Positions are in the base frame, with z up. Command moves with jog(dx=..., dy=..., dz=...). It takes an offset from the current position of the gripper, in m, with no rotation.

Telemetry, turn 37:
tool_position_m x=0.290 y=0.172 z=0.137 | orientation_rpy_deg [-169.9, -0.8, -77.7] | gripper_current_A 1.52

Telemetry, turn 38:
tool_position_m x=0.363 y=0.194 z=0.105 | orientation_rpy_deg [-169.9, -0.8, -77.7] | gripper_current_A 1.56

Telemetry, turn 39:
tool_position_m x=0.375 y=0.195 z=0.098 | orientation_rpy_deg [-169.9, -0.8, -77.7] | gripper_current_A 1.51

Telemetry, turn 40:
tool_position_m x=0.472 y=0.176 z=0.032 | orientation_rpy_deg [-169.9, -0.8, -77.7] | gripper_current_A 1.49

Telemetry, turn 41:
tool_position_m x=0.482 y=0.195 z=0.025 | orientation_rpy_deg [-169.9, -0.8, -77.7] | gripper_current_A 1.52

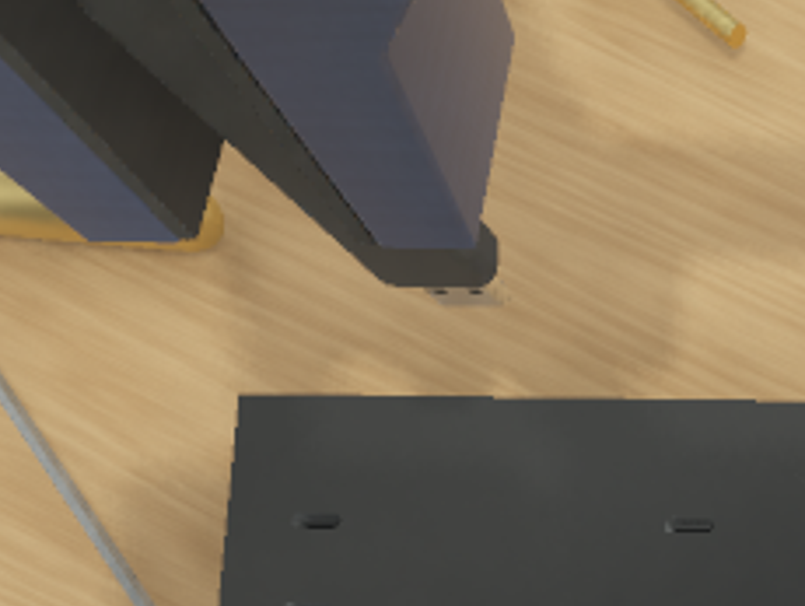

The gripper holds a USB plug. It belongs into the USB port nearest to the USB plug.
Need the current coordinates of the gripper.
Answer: x=0.482 y=0.195 z=0.025
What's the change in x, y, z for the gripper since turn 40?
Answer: x=0.010 y=0.019 z=-0.007
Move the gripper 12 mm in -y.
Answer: jog(dx=0.000, dy=-0.012, dz=0.000)
